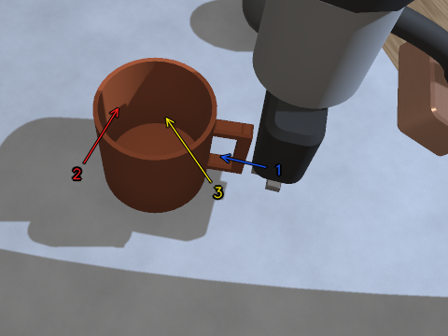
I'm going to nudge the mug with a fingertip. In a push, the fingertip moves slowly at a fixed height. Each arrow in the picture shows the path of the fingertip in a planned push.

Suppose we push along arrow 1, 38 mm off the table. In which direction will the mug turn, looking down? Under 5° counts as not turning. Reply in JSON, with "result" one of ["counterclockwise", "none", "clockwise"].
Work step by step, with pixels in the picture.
The push goes from (265, 167) to (221, 156).
In the picture, it goes mostly left.
The center of mass is at (162, 144).
The push's line passes through the center of mass.
Pushing left, through the center of mass, slides it with almost no turn.
Answer: {"result": "none"}
